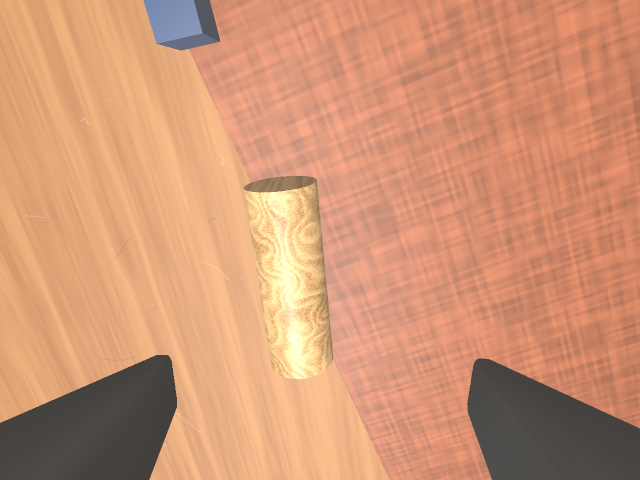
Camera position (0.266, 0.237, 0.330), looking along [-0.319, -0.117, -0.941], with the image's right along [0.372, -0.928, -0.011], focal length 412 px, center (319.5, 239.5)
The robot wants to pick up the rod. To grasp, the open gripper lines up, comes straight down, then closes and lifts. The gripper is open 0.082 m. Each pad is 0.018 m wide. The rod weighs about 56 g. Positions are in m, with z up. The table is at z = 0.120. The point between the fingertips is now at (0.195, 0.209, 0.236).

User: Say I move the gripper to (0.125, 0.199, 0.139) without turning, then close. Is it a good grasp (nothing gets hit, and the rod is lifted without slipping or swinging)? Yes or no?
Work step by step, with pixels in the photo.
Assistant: Open fingertips: (219, 367) and (366, 369)
Their height above the table: 0.019 m
Way in: clear.
The fingers overlap it by 0.016 m from their tips.
Width at the pads: 0.034 m
Once gripped, the pads press on it about 5° from head-on.
Weight: about 56 g
Center of mass: (292, 277), 0.049 m horizontally from the middle of where it's gripped
The pads can hold that.
Answer: Yes

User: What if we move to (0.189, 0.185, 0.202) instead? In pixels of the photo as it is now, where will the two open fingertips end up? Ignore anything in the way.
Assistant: (265, 352) and (488, 355)

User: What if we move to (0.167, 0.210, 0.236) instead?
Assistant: (147, 450) and (422, 454)
